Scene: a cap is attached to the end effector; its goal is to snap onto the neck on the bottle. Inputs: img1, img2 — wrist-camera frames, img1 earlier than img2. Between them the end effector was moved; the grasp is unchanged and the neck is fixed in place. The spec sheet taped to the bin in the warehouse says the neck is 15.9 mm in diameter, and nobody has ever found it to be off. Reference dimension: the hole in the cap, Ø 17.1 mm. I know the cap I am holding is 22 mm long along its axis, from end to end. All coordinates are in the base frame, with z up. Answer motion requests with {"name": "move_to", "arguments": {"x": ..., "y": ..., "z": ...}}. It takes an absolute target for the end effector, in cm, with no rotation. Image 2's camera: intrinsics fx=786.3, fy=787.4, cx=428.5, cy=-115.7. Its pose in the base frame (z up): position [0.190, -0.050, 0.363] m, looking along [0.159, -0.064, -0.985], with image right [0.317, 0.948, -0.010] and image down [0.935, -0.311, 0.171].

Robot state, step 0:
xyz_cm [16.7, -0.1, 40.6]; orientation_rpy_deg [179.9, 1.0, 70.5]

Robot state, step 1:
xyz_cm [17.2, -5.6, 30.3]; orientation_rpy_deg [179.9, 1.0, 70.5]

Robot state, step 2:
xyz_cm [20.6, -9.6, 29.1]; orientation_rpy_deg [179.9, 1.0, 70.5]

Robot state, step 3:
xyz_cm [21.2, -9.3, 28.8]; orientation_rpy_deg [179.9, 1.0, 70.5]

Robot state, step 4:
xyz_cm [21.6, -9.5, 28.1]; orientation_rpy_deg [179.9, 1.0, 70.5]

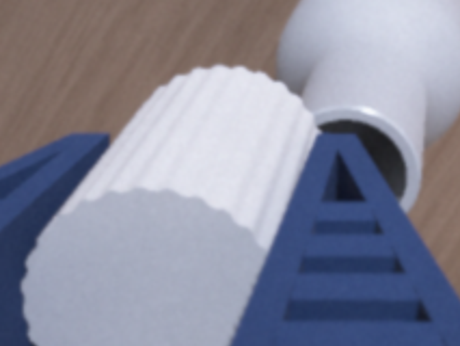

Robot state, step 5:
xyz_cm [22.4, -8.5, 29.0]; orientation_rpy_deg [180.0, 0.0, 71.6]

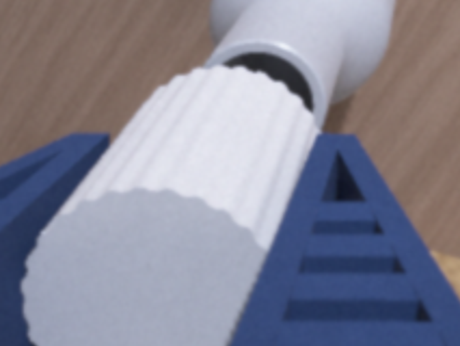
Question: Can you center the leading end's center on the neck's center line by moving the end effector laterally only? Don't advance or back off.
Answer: {"name": "move_to", "arguments": {"x": 22.3, "y": -8.4, "z": 29.0}}
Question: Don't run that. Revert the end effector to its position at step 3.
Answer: {"name": "move_to", "arguments": {"x": 21.2, "y": -9.3, "z": 28.8}}
